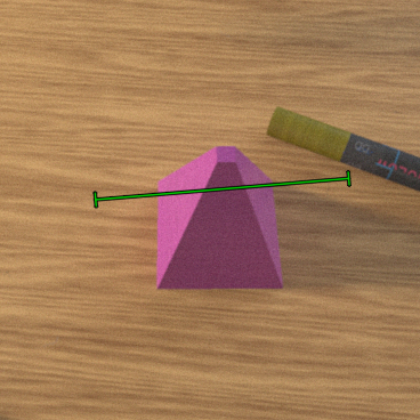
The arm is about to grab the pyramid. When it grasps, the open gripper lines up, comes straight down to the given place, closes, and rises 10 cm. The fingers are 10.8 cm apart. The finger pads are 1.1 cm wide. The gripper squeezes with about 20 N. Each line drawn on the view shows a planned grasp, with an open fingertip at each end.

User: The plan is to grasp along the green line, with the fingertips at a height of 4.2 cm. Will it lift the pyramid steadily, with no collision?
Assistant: Yes.
